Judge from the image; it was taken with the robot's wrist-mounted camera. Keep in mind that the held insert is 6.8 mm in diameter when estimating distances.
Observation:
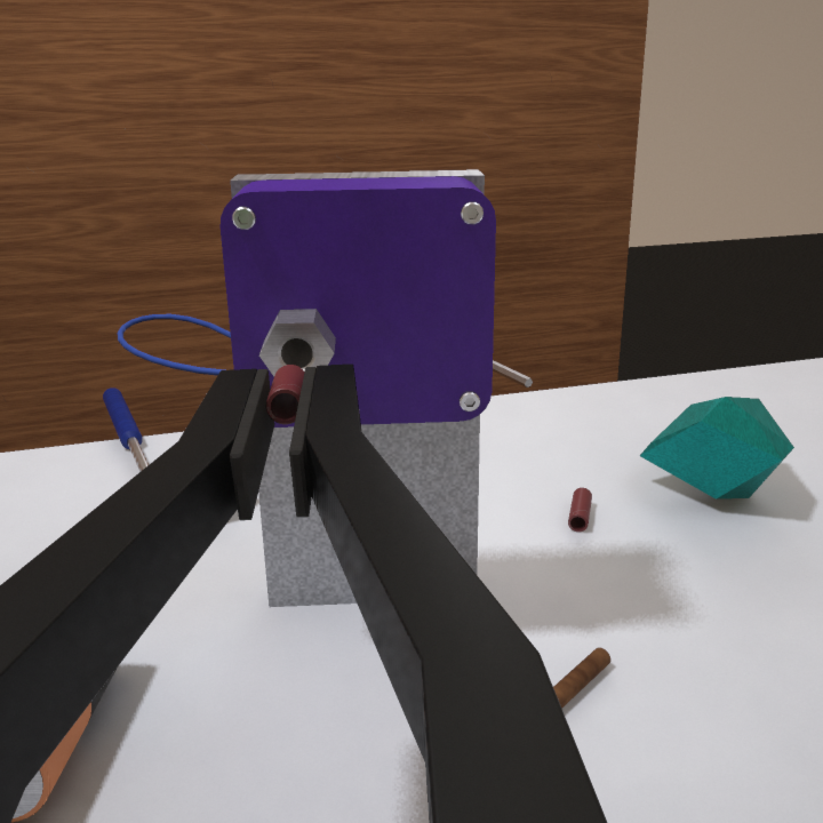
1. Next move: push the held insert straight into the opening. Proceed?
Not yet. Swing the held insert's tail end 7 degrees away from the camera, pivoting on its leading end. Then slide it straight in.
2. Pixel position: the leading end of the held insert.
x=290, y=380
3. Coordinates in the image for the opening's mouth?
x=296, y=354
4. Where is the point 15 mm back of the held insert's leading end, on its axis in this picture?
x=286, y=399
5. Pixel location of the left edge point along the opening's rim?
x=281, y=350
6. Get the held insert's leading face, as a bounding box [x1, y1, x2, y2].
[273, 364, 307, 397]
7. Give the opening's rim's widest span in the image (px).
32
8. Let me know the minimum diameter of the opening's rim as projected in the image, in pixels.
30
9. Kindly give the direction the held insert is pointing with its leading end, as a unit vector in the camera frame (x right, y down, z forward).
[-0.09, -0.26, 0.96]
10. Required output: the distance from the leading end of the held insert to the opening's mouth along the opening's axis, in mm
17.0
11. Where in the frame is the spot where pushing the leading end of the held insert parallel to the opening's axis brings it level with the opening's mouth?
x=296, y=354
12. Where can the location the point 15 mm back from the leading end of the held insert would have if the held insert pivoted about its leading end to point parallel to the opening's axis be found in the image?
x=284, y=408
